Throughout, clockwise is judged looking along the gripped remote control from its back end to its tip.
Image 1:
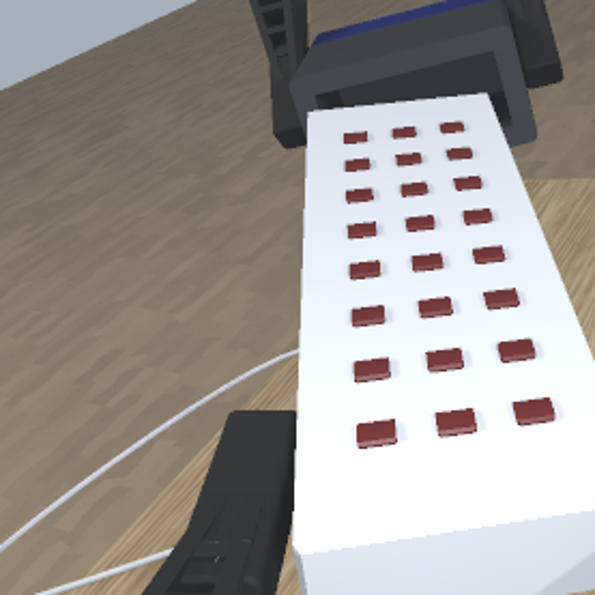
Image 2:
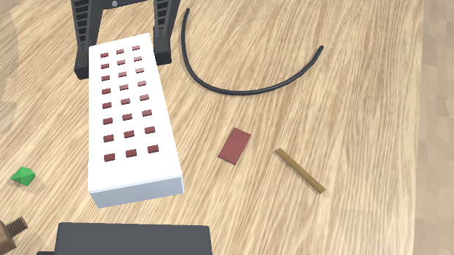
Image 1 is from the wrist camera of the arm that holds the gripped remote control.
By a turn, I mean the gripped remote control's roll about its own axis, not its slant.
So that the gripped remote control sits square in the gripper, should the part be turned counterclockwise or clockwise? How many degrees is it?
clockwise, 3°

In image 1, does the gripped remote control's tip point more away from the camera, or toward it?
away
